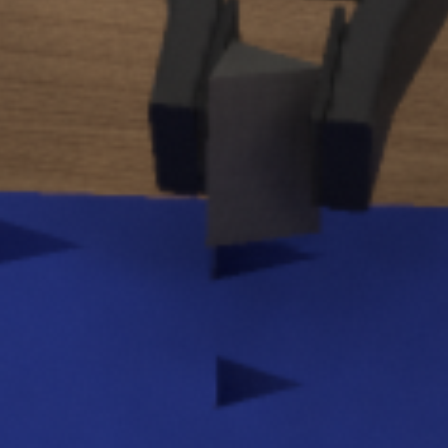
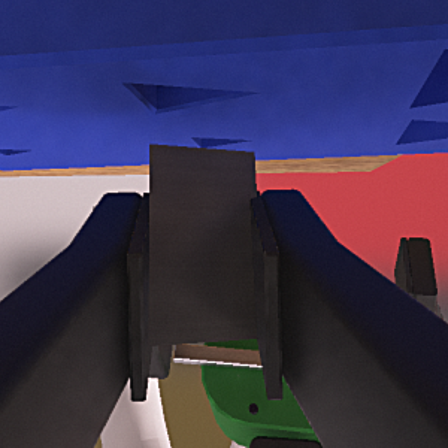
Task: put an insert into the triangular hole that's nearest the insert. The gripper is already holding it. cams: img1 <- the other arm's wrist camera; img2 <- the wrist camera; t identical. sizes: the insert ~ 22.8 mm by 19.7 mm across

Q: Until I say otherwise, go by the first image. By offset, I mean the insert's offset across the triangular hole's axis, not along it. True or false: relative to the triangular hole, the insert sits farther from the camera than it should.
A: False
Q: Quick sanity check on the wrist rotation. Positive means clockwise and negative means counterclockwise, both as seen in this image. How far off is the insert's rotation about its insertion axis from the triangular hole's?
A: 9°
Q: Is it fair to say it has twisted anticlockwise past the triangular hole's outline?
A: No
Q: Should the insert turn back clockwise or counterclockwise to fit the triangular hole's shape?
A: counterclockwise
